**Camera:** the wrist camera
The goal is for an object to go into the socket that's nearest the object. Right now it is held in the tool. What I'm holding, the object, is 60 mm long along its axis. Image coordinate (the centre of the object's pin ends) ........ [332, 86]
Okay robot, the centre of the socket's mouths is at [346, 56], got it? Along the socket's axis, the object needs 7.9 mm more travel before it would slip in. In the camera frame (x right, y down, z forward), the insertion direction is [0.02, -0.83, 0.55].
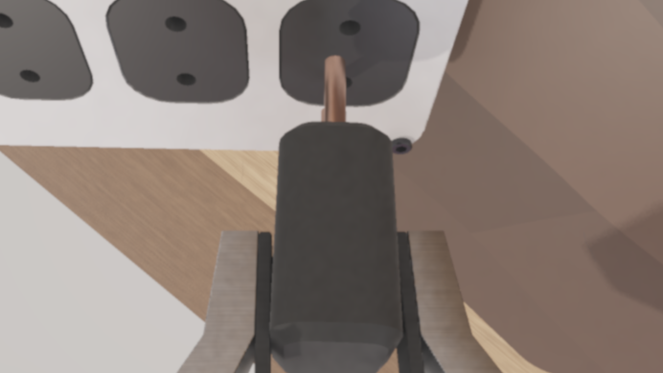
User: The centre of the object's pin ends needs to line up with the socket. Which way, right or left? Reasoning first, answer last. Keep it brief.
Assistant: Tip at [332, 86], socket at [346, 56]
Gap along the axis ≈ 7.9 mm
Pushed straight in, it lands at [331, 59]
Its miss has a component of 14.4 px left
Scale that way ≈ 4.34 px/mm
Offset = 14.4 / 4.34 = 3.3 mm
=> right

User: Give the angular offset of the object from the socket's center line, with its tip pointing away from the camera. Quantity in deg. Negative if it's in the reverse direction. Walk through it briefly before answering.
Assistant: Tip at [332, 86]
50 mm back along its center line: [332, 307]
If it were straight, that would be at [338, 303]
The difference has a component of 4.3 px away from the camera
At about 1.86 px/mm, that's 4.3 / 1.86 = 2.3 mm
Its back end leans asin(2.3 / 50) = 3° that way, so its tip points toward the camera
=> -3

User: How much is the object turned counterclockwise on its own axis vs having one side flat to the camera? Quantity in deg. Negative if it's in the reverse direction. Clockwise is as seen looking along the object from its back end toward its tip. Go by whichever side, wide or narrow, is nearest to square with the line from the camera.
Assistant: -3

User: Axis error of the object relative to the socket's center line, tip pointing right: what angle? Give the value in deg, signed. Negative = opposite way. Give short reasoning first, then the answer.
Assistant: Tip at [332, 86]
50 mm back along its center line: [332, 307]
If it were straight, that would be at [338, 303]
The difference has a component of 5.9 px left
At about 5.47 px/mm, that's 5.9 / 5.47 = 1.1 mm
Its back end leans asin(1.1 / 50) = 1° that way, so its tip points right
=> 1

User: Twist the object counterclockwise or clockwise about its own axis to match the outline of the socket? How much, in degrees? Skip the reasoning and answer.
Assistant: clockwise, 1 deg

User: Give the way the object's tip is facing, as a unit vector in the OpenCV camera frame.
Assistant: [0.03, -0.86, 0.51]
